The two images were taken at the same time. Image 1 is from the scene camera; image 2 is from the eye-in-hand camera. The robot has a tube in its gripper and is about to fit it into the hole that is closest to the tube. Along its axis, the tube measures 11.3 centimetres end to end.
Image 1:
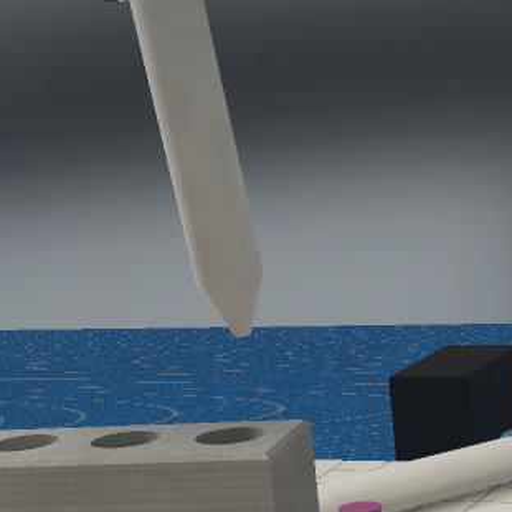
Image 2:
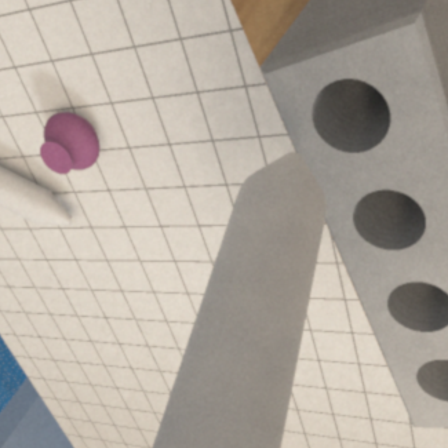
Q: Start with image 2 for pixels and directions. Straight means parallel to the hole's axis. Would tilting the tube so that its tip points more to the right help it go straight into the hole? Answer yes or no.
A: yes

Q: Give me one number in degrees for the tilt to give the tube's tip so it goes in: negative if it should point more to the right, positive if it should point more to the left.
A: -9°

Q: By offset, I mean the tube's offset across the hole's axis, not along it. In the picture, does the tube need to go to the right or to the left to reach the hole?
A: It needs to go to the right.

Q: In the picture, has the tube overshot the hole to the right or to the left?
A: It has overshot to the left.

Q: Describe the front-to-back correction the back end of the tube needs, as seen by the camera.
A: Leaning away from the camera

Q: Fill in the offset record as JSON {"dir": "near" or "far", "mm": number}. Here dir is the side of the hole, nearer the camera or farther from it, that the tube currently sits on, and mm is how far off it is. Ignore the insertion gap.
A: {"dir": "near", "mm": 1.4}

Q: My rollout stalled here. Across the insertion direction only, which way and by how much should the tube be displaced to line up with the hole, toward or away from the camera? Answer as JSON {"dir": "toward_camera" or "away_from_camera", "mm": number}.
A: {"dir": "away_from_camera", "mm": 1.4}

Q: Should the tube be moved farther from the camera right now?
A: Yes
